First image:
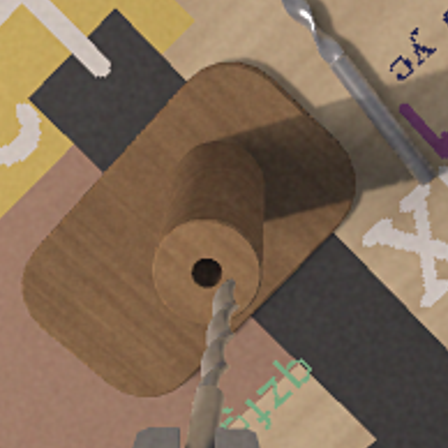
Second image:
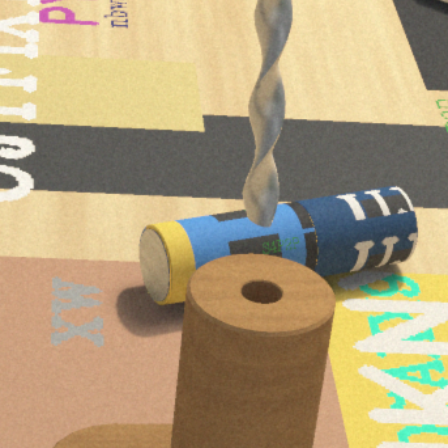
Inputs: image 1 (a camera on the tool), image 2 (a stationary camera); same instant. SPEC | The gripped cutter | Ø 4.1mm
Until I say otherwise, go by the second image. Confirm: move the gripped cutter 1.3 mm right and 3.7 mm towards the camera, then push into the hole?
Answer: No. That move goes the wrong way. Tilt the gripped cutter's tail end 3 degrees right and 5 degrees towards the camera, pivoting on its leading end. Shift the gripped cutter 1.3 mm right and 3.7 mm away from the camera. Then slide it straight in.
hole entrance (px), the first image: x=207, y=273
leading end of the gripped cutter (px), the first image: x=228, y=290
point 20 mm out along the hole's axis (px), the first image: x=201, y=314
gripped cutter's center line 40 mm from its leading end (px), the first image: x=207, y=411
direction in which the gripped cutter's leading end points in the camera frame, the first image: [0.00, -0.53, 0.85]
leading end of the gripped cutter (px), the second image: x=258, y=220
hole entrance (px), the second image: x=261, y=291
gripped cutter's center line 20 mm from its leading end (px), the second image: x=270, y=50
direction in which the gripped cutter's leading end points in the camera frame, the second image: [-0.04, 0.87, 0.49]
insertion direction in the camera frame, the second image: [-0.08, 0.82, 0.57]
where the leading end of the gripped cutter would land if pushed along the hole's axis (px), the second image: x=248, y=306
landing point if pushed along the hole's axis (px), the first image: x=230, y=267

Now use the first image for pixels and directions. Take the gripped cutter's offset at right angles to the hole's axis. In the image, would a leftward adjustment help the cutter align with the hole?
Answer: Yes

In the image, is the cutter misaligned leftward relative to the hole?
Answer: No
